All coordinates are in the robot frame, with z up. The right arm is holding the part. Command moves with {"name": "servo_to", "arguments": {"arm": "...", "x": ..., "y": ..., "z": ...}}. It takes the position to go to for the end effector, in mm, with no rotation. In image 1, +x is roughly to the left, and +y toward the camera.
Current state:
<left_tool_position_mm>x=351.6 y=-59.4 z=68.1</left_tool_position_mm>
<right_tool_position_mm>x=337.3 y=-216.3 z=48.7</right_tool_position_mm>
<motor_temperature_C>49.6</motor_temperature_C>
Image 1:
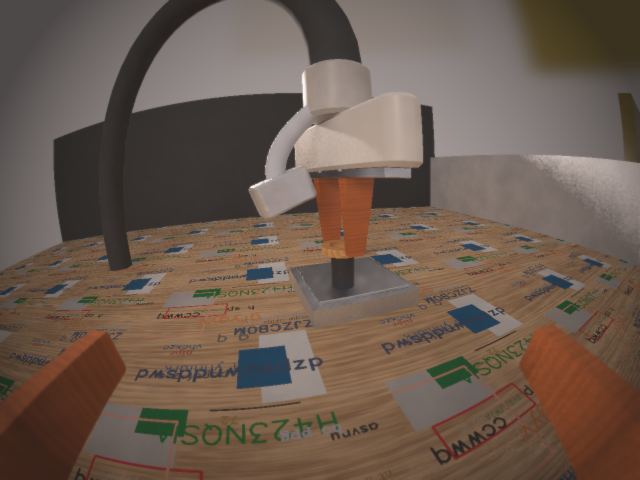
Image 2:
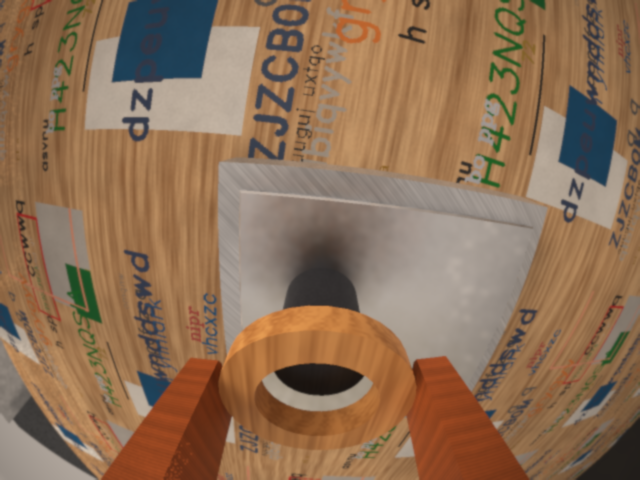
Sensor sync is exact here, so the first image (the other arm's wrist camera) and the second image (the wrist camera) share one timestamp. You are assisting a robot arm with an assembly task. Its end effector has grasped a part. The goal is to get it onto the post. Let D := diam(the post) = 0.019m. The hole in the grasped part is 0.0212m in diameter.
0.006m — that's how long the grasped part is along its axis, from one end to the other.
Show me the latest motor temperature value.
49.6 C

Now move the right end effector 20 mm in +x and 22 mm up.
{"name": "servo_to", "arguments": {"arm": "right", "x": 357.3, "y": -216.3, "z": 70.7}}
